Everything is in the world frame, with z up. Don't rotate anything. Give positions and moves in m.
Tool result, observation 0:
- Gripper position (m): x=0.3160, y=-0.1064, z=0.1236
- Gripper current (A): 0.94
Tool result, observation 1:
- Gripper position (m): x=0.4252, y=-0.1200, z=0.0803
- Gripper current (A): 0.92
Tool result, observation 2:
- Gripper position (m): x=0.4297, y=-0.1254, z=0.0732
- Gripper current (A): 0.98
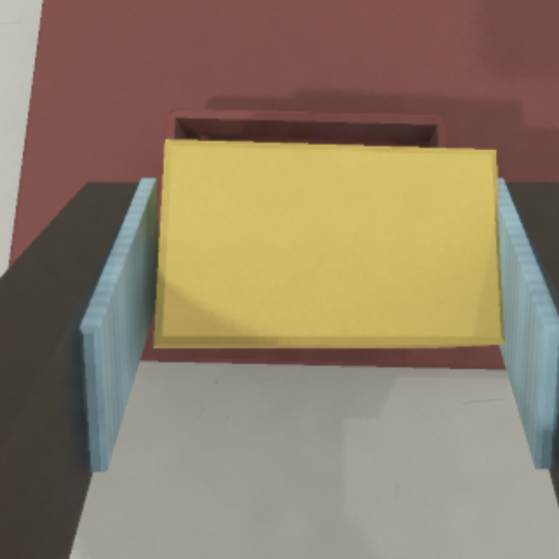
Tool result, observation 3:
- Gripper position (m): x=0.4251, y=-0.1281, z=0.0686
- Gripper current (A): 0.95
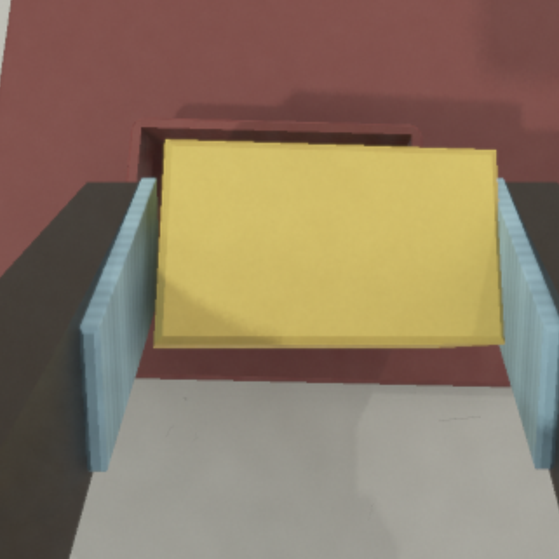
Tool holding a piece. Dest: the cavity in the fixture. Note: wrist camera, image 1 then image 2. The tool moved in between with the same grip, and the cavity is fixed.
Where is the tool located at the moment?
x=0.4251, y=-0.1281, z=0.0686

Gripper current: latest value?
0.95 A
